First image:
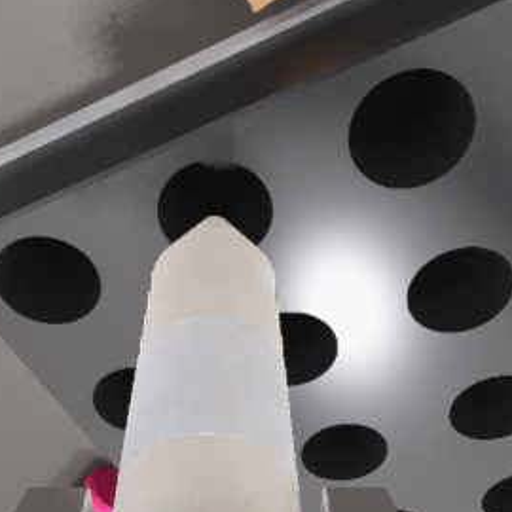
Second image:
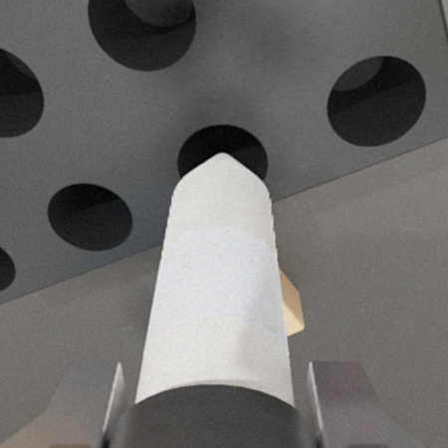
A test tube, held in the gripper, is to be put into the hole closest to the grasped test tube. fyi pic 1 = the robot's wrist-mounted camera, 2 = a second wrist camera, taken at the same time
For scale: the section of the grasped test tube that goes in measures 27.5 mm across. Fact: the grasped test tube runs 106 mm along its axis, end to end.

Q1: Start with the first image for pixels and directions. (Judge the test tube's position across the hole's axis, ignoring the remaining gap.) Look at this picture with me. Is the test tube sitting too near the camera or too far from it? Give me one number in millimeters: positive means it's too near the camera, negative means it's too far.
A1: -3 mm
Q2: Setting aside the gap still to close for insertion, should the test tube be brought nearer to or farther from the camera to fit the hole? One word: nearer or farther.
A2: nearer
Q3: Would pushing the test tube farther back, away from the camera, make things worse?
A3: Yes
